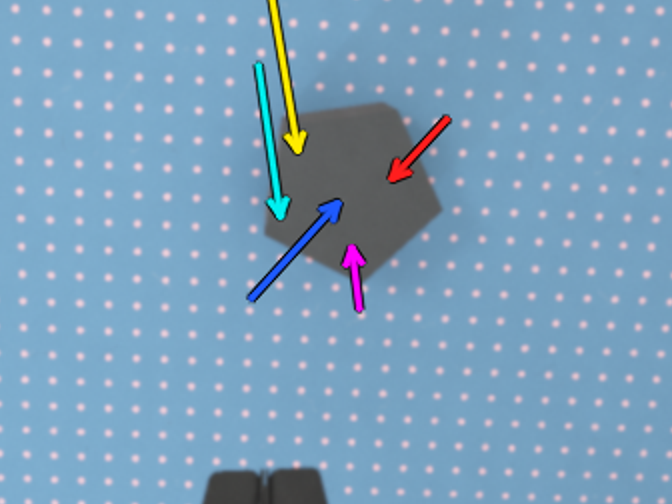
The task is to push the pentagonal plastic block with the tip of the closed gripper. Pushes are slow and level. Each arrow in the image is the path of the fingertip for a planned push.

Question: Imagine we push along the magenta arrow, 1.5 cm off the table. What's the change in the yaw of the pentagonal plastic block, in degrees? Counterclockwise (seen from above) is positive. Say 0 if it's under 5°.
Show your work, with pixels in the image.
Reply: The push goes from (359, 308) to (351, 248).
In the image, it goes mostly up.
The center of mass is at (345, 185).
The push's line passes through the center of mass.
Pushing up, through the center of mass, slides it with almost no turn.
Answer: 0
